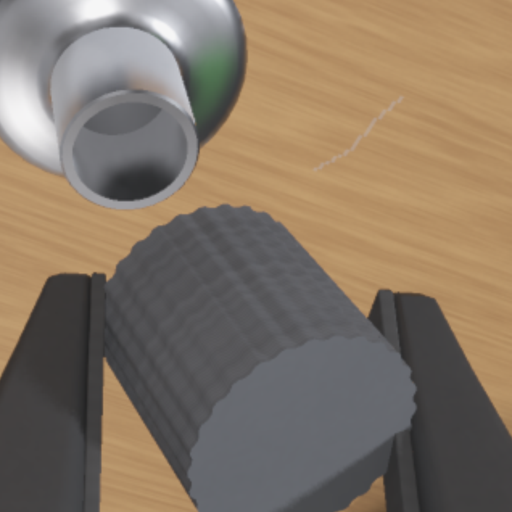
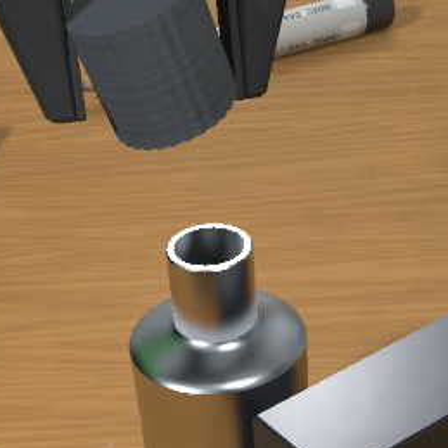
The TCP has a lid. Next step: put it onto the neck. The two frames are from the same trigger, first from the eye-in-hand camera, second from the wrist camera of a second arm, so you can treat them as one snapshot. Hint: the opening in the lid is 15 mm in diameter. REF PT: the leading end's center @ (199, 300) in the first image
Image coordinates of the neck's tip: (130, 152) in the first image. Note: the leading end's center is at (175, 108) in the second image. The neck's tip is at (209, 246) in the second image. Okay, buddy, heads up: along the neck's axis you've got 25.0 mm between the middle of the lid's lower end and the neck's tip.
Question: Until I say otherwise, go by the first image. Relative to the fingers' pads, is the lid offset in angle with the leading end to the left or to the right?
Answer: Left
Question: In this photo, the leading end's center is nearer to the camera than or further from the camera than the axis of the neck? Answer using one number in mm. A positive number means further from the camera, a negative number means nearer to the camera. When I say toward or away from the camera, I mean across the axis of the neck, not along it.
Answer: 0.8
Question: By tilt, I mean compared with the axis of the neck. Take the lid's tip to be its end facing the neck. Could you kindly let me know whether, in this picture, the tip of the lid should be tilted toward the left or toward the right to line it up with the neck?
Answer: The tip should be tilted toward the right.
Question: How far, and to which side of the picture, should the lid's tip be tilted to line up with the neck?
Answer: 16° to the right
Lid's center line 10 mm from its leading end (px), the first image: (251, 369)
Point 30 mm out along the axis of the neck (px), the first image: (170, 337)
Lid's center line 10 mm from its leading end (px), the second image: (151, 51)
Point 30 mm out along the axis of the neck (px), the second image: (193, 71)
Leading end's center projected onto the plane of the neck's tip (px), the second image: (190, 251)
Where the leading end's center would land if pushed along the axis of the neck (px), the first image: (161, 152)
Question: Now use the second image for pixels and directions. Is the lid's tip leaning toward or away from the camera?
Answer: It's leaning away from the camera.
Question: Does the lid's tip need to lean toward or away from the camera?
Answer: It needs to lean toward the camera.
